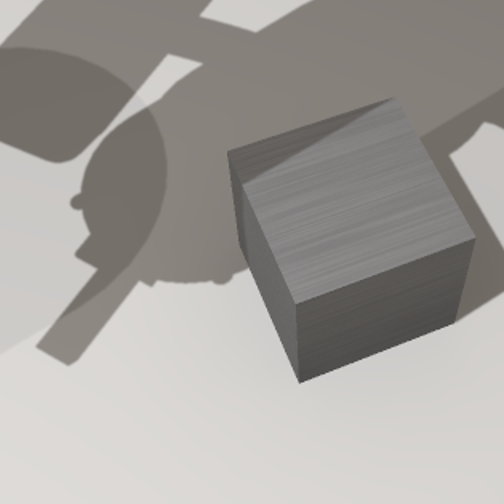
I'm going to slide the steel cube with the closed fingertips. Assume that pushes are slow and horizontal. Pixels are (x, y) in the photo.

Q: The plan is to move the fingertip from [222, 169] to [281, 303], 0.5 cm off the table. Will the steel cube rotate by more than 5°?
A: Yes
